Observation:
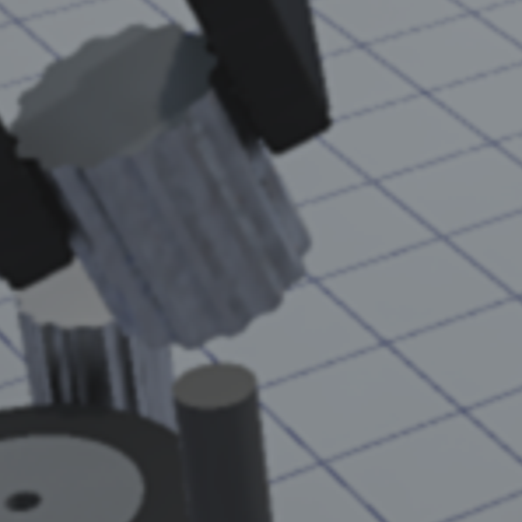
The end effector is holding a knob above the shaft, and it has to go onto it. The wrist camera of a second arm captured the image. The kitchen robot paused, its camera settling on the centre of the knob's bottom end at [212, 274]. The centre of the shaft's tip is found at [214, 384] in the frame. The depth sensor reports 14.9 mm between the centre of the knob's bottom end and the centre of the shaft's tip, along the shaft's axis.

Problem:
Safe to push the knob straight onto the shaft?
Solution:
No. Swing the knob's back end 17.2 deg right and 8.9 deg farther from the camera, pivoting on its bottom. Move the knob 1.0 mm left and 5.7 mm farther from the camera. Then push it straight on.
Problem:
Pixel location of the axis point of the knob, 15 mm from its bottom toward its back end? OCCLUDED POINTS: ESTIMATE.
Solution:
[143, 150]
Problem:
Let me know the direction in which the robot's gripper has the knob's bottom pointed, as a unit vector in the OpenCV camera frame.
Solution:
[0.25, 0.70, 0.66]
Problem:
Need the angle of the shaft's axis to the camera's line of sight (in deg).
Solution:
58.0
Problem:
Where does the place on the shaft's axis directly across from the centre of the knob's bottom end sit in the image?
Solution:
[197, 244]
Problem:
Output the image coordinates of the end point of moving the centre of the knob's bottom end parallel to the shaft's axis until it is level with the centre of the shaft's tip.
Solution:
[229, 416]
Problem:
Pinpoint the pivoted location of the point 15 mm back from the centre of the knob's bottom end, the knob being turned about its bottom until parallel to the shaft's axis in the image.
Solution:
[194, 124]
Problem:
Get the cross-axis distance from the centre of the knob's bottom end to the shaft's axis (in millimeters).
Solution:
5.8
